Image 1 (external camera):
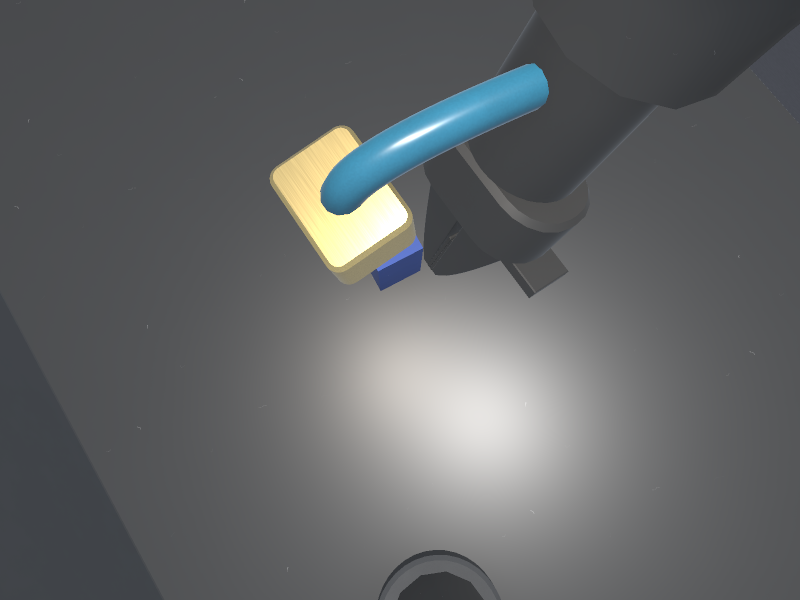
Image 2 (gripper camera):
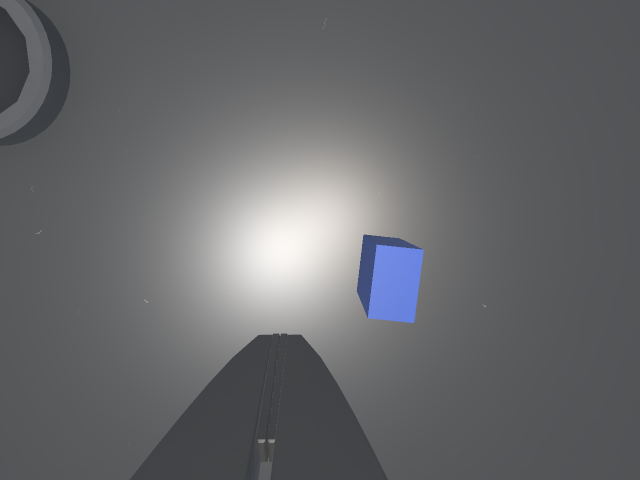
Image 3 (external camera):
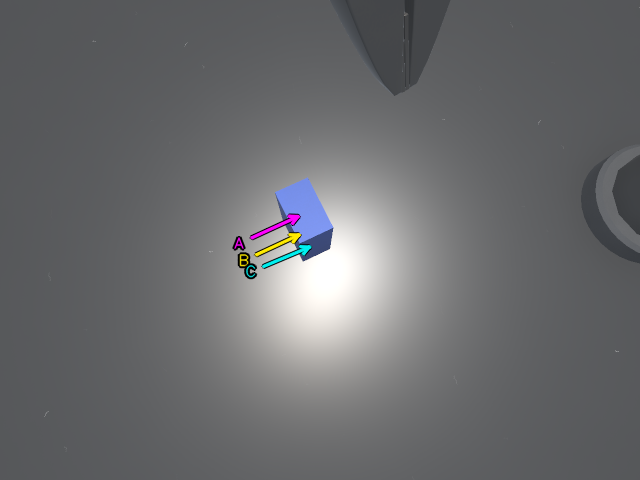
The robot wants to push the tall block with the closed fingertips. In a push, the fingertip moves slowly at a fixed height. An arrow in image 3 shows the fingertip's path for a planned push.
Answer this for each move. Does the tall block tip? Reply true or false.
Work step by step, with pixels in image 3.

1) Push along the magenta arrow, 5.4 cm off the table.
Center of mass: [305, 223]
Path: [251, 237] to [298, 216]
The push is 5.4 cm up, and the edge of the base is 1.1 cm past the center of mass.
Tipping takes table friction over about 0.2, and most tables have more.
Answer: true
